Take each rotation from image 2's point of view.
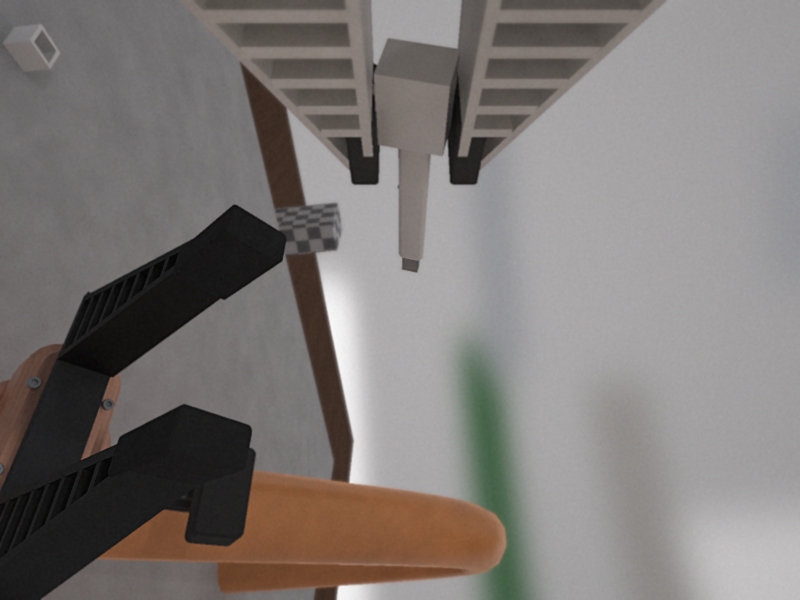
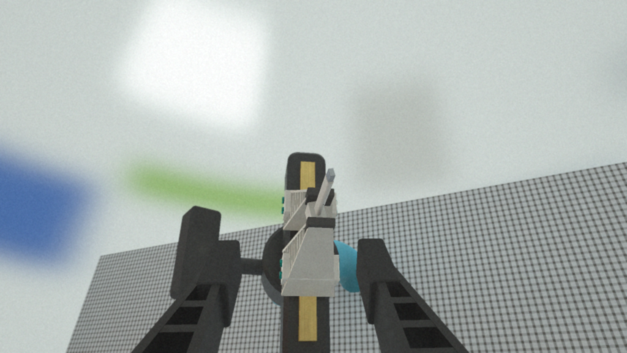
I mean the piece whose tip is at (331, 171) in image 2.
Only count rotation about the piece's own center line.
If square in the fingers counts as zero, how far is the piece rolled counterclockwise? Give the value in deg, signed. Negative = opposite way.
13
